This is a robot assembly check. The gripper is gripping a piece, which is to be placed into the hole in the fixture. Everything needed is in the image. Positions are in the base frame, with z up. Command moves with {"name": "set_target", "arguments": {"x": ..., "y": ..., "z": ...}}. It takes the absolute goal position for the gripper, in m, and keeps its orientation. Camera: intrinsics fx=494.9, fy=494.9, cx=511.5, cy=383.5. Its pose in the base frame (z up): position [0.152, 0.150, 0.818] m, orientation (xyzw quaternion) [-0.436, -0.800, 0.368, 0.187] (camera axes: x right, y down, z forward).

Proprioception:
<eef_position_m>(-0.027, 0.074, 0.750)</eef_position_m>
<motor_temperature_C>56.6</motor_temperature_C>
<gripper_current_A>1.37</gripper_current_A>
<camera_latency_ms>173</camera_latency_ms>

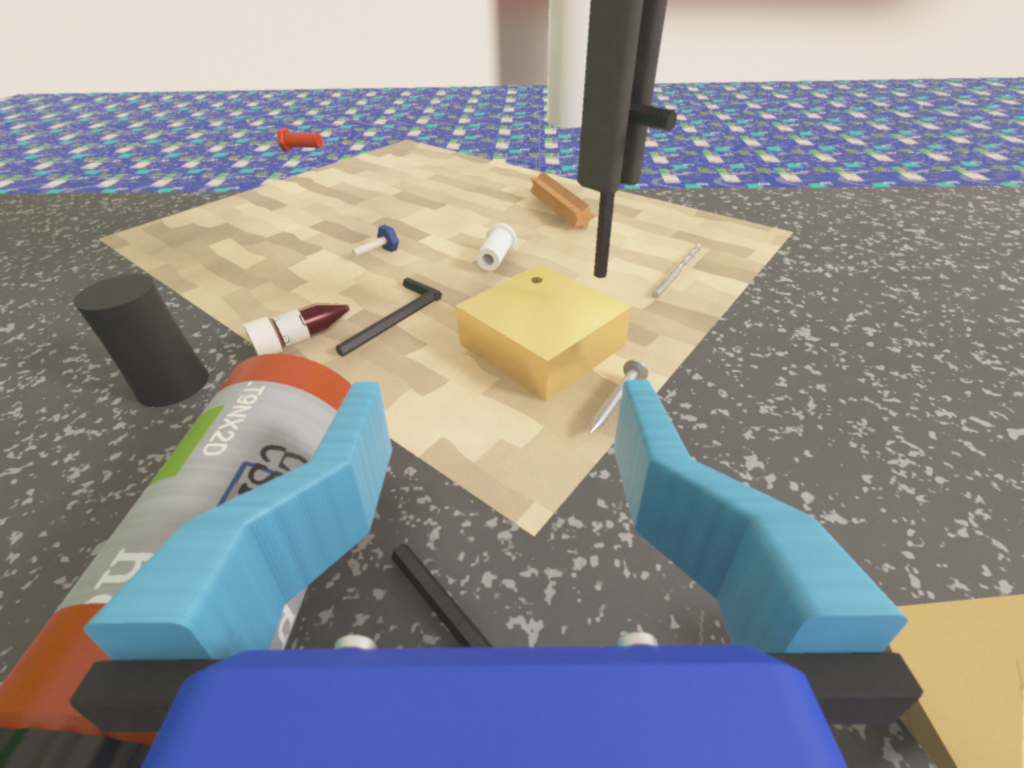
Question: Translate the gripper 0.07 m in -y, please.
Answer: {"name": "set_target", "arguments": {"x": -0.027, "y": 0.004, "z": 0.750}}

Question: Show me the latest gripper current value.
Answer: 1.37 A

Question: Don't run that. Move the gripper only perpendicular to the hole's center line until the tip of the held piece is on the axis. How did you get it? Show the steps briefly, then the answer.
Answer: Now at (-0.027, 0.074, 0.750)
Move by (-0.007, -0.036, 0.000)
x: -0.027 - 0.007 = -0.034
y: 0.074 - 0.036 = 0.038
z: 0.750 + 0.000 = 0.750
So: {"name": "set_target", "arguments": {"x": -0.034, "y": 0.038, "z": 0.750}}
